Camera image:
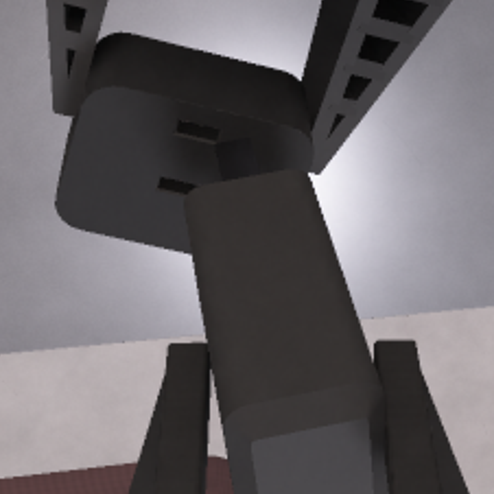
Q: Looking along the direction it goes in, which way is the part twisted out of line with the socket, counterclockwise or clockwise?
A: It's twisted 23° counterclockwise out of line.
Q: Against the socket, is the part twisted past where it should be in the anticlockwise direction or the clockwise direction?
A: anticlockwise
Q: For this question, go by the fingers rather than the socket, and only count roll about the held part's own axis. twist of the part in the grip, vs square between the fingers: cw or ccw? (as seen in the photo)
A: ccw
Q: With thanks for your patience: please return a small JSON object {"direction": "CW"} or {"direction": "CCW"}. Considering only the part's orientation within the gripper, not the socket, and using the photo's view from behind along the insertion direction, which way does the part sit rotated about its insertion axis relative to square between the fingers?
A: {"direction": "CCW"}
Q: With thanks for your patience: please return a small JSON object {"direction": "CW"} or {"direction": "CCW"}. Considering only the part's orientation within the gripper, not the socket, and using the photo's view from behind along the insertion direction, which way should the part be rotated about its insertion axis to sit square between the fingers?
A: {"direction": "CW"}
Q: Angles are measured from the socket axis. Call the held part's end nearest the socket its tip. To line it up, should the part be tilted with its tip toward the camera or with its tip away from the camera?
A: Tilt it 3° with its tip away from the camera.
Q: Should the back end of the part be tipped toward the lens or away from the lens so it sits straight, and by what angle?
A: Toward the lens, 3°
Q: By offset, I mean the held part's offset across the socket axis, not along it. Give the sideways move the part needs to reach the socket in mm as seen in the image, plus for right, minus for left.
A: -8.4 mm
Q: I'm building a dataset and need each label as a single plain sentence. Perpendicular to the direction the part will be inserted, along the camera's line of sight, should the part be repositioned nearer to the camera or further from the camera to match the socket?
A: It should be repositioned nearer to the camera.
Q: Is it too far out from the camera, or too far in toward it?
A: Too far out from the camera, 1.4 mm.
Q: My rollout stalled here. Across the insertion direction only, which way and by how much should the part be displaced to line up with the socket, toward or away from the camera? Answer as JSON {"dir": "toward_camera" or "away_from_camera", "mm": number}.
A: {"dir": "toward_camera", "mm": 1.4}
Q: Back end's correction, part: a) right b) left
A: b
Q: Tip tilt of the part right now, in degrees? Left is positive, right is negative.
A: +8°
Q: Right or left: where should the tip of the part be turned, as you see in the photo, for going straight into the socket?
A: right
